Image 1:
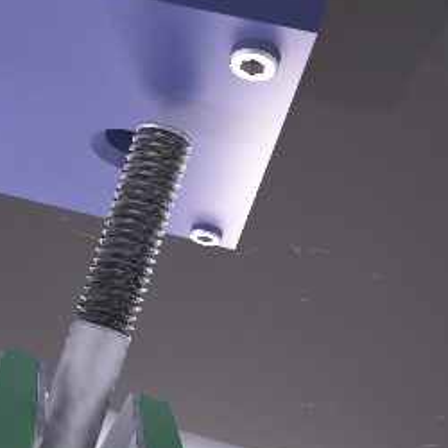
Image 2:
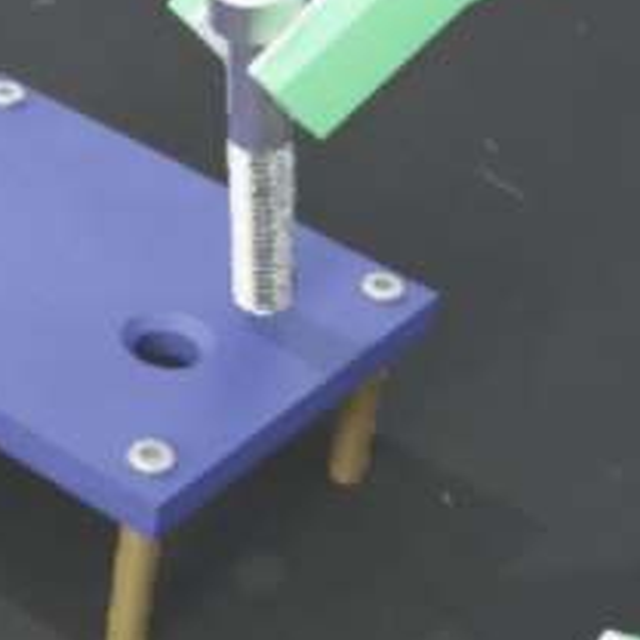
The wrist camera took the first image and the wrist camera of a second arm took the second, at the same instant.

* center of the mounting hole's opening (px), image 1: [130, 152]
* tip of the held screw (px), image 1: [165, 134]
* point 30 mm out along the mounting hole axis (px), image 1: [74, 342]
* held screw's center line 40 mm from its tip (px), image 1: [68, 429]
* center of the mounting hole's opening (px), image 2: [168, 339]
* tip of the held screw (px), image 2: [264, 294]
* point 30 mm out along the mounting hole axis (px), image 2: [194, 146]
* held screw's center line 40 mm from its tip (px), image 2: [258, 49]
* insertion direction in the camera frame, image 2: [-0.04, 0.82, 0.58]
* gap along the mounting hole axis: 3.3 mm
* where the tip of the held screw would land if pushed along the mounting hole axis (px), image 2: [261, 315]
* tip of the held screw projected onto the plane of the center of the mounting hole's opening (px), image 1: [171, 112]

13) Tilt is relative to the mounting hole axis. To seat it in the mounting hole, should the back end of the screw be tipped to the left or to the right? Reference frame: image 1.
right

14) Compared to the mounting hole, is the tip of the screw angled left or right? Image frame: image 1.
Right.

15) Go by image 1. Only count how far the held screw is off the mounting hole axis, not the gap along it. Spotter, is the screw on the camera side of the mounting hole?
Yes

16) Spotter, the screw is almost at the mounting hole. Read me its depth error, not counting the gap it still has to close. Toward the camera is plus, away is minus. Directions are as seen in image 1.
+13.7 mm

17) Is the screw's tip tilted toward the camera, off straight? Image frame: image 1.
Yes.

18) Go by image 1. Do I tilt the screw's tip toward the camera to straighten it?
No.
